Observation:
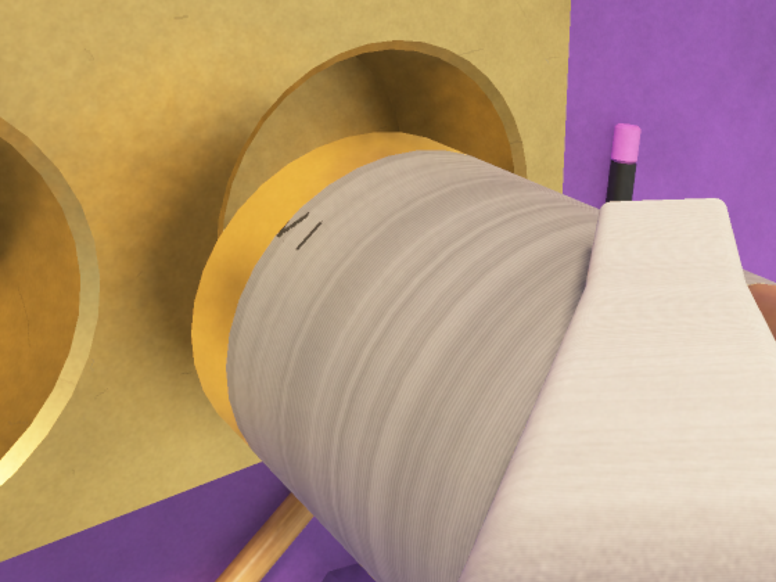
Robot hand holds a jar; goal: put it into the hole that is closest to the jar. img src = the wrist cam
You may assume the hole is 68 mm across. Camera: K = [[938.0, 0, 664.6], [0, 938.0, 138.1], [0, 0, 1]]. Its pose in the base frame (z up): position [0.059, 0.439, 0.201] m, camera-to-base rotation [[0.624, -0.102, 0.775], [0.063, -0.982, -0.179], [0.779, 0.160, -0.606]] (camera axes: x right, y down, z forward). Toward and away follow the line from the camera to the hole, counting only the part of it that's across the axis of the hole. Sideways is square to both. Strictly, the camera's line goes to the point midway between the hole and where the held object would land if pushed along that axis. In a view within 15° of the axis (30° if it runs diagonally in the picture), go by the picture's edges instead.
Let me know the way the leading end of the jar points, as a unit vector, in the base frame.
[0.09, 0.06, -0.99]
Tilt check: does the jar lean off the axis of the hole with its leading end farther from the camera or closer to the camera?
farther
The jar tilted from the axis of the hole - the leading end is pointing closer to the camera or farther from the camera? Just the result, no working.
farther
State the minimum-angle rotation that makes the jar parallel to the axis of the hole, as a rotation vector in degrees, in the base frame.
[-4, 5, 0]
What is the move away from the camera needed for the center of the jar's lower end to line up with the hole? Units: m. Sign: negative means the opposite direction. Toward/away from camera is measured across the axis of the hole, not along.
+0.0112
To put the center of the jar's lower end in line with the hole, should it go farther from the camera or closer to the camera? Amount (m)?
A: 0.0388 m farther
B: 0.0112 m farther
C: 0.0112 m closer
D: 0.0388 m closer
B
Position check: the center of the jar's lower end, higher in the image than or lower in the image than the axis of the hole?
lower
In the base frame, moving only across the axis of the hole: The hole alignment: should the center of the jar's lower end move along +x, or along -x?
+x
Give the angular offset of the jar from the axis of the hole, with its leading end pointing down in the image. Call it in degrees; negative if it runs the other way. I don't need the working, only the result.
-6
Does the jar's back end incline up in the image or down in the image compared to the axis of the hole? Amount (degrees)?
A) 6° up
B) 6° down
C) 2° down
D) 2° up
B
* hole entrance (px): [394, 219]
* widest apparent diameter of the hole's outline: 348 px
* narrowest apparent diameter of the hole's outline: 276 px
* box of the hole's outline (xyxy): [229, 51, 520, 385]
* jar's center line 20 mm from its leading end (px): [422, 331]
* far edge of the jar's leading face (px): [470, 329]
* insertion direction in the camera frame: [-0.78, -0.16, 0.61]
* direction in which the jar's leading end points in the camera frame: [-0.72, -0.23, 0.66]
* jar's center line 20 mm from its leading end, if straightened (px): [432, 322]
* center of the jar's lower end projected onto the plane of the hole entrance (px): [318, 271]
